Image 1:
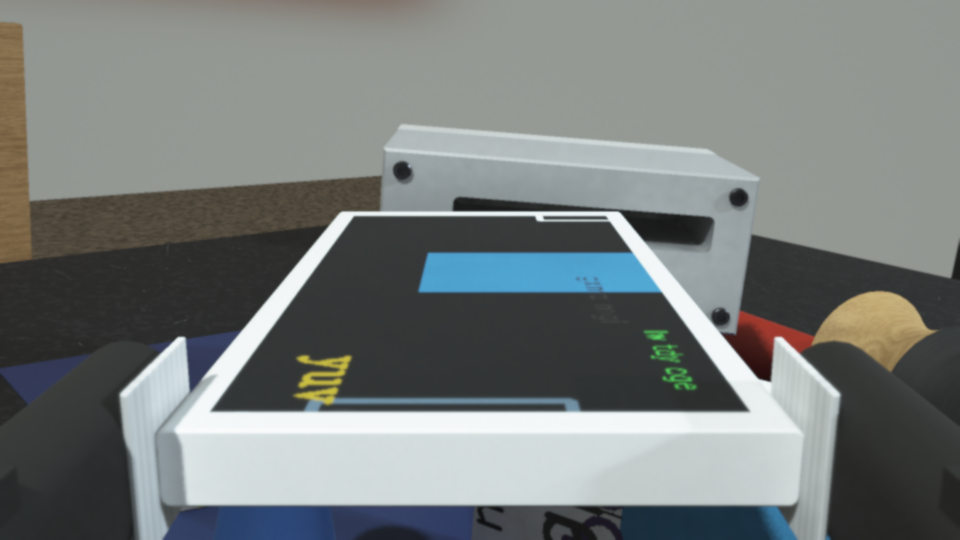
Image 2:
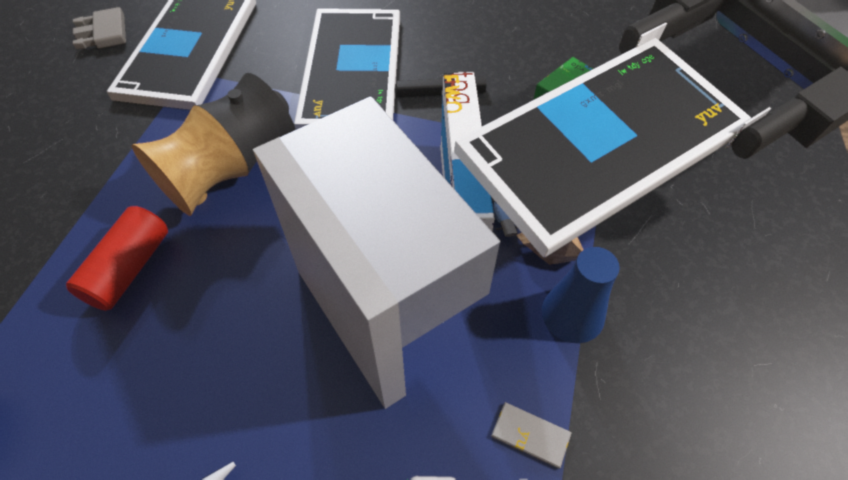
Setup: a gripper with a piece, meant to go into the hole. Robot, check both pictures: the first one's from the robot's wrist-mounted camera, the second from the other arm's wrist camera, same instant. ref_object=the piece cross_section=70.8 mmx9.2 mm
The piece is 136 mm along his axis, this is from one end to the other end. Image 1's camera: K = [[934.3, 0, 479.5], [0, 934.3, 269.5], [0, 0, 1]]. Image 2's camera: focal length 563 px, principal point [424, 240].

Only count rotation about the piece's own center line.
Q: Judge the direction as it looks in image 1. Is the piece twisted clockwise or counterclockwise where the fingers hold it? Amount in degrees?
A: 0°
